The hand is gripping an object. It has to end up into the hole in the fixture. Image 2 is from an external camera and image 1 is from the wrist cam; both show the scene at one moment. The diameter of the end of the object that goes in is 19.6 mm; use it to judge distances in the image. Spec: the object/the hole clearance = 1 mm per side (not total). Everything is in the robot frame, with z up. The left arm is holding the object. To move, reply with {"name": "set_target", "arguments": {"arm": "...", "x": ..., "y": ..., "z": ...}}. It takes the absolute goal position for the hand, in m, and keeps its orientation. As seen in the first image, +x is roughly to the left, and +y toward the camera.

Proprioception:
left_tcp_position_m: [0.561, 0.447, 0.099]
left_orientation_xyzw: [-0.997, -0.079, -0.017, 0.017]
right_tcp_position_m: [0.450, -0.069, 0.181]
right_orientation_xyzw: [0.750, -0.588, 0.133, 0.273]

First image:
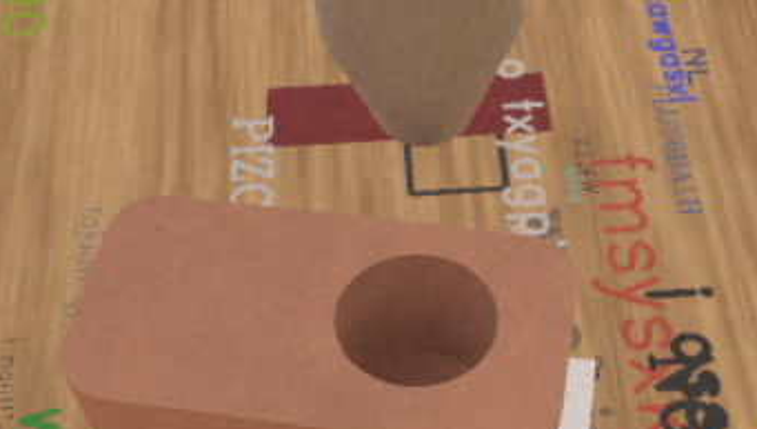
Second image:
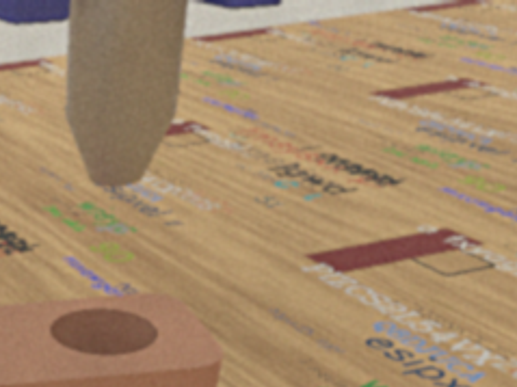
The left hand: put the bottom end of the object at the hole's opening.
{"name": "set_target", "arguments": {"arm": "left", "x": 0.561, "y": 0.450, "z": 0.069}}
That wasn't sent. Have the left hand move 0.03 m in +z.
{"name": "set_target", "arguments": {"arm": "left", "x": 0.561, "y": 0.447, "z": 0.129}}
